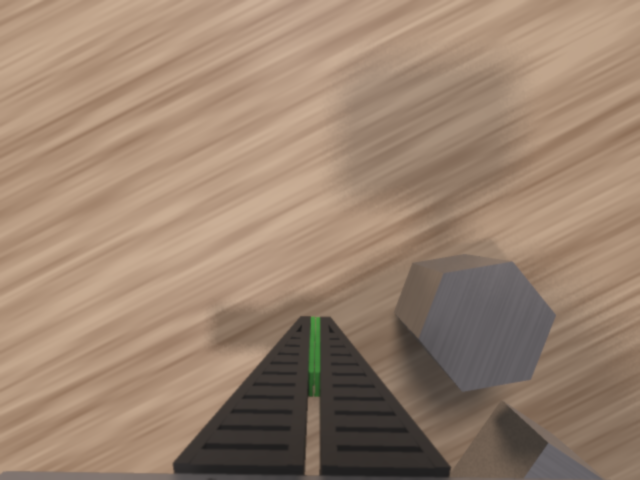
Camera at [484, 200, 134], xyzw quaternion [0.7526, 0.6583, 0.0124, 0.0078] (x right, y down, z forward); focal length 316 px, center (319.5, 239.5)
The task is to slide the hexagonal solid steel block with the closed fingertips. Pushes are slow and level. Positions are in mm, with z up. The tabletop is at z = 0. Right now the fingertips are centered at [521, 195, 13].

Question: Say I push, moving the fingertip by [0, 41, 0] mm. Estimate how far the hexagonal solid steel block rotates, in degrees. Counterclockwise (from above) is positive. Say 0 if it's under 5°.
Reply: 0
